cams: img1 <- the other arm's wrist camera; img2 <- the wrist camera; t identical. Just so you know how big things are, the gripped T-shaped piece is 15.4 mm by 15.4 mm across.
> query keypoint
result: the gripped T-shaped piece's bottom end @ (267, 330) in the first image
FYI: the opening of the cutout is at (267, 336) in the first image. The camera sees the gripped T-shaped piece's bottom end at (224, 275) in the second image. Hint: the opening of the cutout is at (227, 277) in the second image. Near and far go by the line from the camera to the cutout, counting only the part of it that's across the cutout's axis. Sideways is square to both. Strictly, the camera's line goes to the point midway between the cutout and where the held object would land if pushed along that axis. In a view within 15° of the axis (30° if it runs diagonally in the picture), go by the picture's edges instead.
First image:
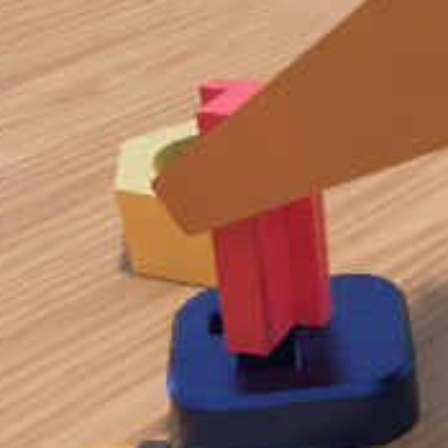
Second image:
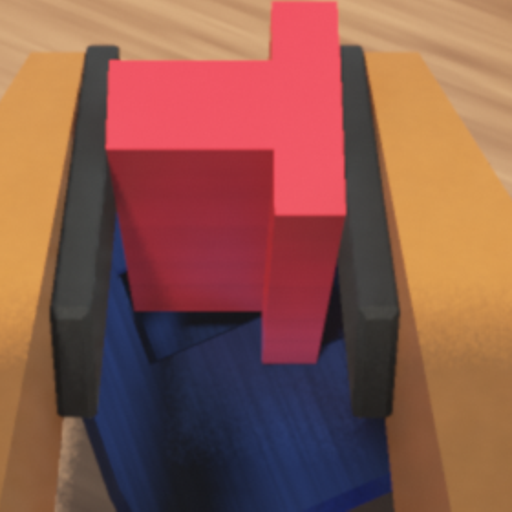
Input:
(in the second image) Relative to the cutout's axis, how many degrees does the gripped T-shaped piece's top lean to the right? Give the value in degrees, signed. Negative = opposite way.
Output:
7.0
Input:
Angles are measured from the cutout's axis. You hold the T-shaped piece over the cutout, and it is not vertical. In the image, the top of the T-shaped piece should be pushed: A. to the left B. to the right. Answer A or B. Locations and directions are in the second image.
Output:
A
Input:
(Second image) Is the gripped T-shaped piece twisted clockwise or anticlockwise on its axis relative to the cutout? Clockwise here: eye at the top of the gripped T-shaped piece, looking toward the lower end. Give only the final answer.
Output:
clockwise
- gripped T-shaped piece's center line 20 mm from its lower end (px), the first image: (253, 206)
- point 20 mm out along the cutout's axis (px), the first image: (247, 221)
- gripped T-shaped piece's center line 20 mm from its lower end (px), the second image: (224, 192)
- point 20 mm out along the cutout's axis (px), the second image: (194, 197)
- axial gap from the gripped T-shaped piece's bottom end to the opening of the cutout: 1.2 mm
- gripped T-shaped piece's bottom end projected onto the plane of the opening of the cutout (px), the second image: (226, 279)
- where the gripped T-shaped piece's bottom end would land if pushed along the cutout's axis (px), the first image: (268, 337)
